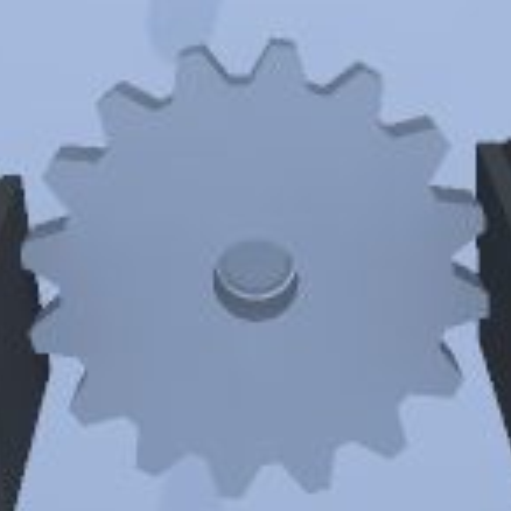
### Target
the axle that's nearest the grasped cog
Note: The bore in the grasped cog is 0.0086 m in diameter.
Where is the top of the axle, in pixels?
(255, 259)
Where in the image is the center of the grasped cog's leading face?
(256, 260)
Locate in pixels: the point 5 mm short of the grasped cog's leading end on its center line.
(255, 273)
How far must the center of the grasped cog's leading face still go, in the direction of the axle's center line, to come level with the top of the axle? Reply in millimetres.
Unclear from nearly end-on: roughly 0 to 4 mm. A look from the side would help.
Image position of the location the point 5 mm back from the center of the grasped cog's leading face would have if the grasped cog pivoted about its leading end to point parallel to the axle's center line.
(255, 273)
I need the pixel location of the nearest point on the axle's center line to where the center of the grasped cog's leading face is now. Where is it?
(255, 260)
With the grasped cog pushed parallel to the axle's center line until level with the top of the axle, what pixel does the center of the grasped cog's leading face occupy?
(256, 259)
